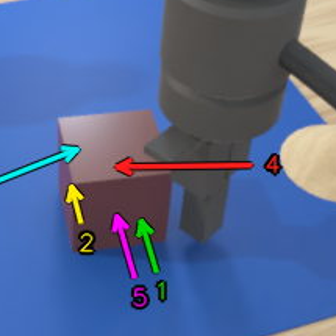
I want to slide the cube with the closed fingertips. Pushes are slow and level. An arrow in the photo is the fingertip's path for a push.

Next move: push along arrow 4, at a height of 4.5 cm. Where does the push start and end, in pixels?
From (250, 165) to (117, 166)

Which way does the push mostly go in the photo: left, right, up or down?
left

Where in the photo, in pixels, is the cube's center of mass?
(112, 180)

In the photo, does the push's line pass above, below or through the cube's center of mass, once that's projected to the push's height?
Below it

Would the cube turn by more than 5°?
Yes
